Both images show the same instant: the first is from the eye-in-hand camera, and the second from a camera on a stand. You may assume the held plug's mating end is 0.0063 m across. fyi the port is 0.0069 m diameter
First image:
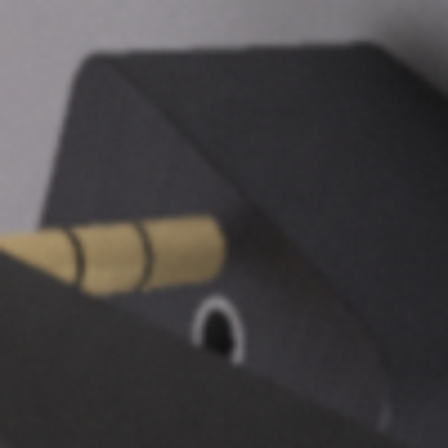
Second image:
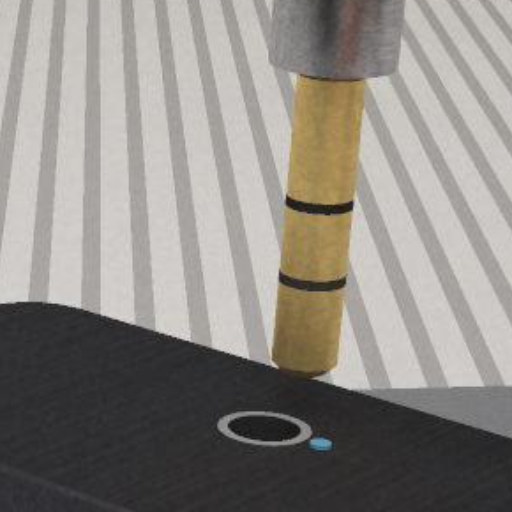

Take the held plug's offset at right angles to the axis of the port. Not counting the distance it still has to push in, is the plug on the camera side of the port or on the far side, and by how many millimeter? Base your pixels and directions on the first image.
On the camera side, 4 mm.
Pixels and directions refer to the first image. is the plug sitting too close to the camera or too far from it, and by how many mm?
too close to the camera, 4 mm
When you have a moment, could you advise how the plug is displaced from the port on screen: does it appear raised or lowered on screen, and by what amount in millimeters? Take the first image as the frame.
Raised, 9 mm
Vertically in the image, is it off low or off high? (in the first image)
High
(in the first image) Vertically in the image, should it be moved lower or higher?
Lower
